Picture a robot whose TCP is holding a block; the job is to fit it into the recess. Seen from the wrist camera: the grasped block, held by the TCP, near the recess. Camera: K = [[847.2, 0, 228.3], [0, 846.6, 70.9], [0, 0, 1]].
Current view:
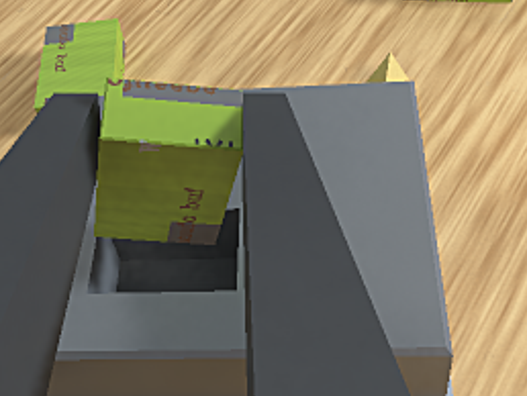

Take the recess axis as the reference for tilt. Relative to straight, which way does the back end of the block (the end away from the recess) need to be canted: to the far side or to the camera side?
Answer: Far side

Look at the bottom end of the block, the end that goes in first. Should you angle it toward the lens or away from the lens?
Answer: toward

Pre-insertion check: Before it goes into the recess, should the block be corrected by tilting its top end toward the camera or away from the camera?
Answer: Its top end should be tilted 10° away from the camera.

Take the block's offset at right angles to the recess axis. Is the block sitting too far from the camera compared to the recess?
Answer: Yes

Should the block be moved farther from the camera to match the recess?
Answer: No

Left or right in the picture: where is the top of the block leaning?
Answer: Right

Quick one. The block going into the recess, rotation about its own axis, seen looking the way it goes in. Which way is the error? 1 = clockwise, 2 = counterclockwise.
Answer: 2
